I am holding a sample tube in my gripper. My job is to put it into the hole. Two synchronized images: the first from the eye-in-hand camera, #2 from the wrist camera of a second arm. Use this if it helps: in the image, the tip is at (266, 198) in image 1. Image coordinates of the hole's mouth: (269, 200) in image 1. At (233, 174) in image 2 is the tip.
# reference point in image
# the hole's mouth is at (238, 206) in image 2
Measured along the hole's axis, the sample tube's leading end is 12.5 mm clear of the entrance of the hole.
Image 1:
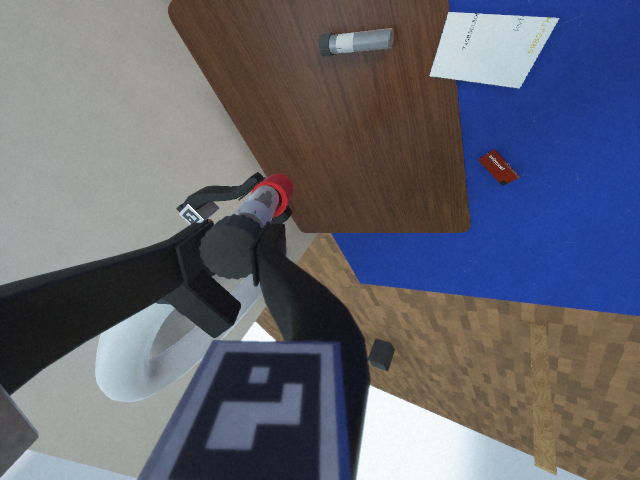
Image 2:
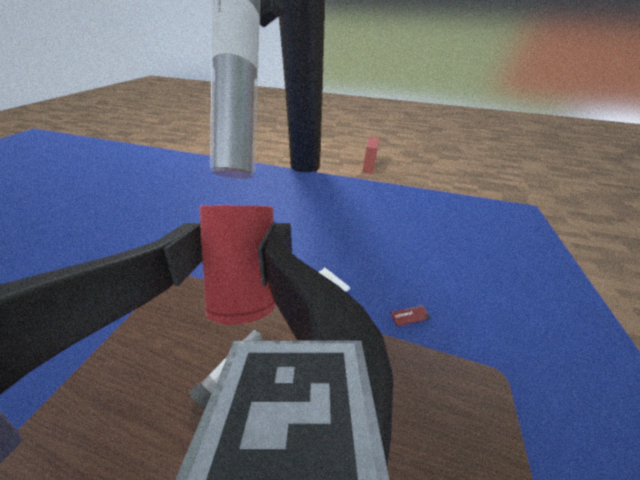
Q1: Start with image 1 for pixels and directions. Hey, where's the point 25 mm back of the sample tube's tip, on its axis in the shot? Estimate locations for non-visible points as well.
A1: (259, 208)
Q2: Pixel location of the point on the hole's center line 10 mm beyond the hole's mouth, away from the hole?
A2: (265, 203)
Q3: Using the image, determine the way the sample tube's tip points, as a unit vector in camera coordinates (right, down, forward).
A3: [-0.06, -0.40, 0.91]
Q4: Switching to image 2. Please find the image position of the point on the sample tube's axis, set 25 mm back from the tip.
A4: (234, 109)
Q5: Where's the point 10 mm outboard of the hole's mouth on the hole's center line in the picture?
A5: (237, 179)
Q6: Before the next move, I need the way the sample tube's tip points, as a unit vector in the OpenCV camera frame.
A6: [-0.04, 1.00, 0.06]
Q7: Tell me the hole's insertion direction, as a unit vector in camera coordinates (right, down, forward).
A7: [0.00, 0.99, 0.11]
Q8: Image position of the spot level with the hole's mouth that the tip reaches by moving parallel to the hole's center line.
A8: (234, 206)
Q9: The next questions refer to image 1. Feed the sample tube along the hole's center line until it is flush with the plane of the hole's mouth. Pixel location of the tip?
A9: (270, 193)
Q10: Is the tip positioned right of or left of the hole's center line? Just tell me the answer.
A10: right
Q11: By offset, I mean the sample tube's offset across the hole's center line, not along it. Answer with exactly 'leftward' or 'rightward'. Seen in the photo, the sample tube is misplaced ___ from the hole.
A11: rightward
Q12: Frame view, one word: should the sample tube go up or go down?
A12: down
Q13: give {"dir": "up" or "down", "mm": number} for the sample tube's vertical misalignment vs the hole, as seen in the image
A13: {"dir": "up", "mm": 5}
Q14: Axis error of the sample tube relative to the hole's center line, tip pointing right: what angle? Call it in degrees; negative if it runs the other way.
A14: -4
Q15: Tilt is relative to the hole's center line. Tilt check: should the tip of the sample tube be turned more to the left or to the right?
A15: right
